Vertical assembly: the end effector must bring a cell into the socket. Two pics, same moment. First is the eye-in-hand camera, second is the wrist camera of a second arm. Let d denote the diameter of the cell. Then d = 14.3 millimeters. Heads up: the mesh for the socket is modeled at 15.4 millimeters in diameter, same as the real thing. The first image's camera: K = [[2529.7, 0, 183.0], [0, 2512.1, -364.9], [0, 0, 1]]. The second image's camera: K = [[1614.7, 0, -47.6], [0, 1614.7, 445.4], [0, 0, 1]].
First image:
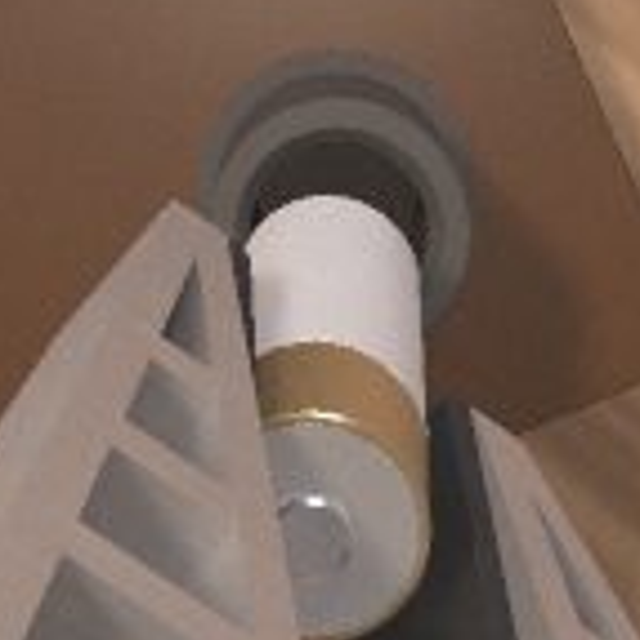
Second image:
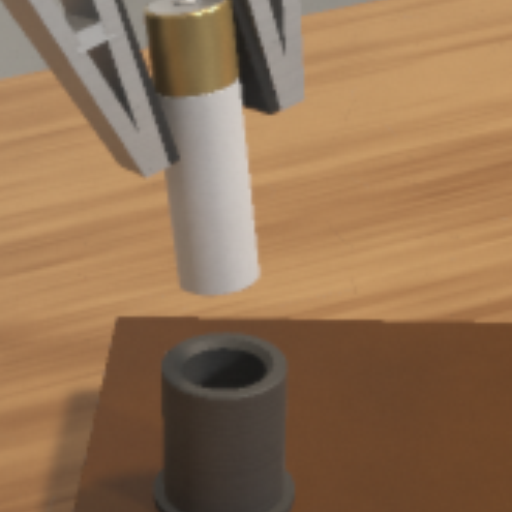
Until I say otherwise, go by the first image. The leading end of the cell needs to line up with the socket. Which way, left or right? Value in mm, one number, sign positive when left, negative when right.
-1.1
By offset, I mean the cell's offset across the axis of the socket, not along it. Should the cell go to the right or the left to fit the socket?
It should go to the right.
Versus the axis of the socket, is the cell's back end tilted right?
no
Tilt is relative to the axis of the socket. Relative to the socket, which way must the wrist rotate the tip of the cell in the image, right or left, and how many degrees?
Left, 2 degrees
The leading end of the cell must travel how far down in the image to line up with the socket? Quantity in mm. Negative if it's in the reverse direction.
-1.5
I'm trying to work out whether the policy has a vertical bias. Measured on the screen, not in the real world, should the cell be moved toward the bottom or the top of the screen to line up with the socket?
Top
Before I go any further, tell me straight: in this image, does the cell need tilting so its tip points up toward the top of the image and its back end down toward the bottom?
No
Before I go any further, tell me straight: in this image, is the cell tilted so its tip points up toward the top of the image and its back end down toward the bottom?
Yes
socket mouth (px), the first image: (339, 233)
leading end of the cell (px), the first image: (328, 283)
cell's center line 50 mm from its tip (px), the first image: (311, 531)
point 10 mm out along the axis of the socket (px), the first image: (340, 251)
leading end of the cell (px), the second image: (218, 280)
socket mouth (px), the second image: (223, 363)
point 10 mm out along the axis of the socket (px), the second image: (223, 316)
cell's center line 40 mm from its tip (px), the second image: (193, 61)
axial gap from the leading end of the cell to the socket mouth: 16.4 mm
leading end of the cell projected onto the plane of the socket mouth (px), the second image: (218, 358)
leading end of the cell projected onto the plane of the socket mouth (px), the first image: (327, 251)
